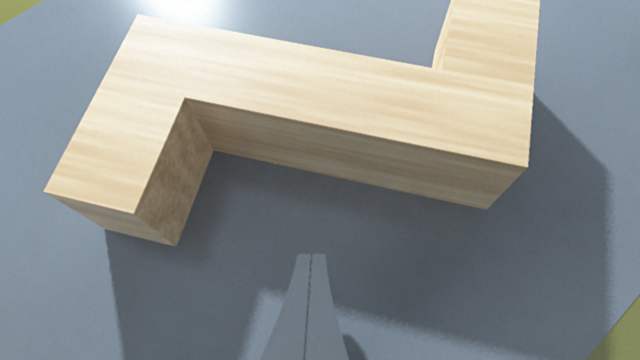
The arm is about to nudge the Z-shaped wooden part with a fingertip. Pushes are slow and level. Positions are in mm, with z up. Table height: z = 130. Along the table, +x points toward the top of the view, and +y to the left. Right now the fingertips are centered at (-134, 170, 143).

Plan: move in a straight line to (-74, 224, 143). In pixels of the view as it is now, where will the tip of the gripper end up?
(151, 80)

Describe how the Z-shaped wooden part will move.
It slides, and turns clockwise by about 15° (seen from above).
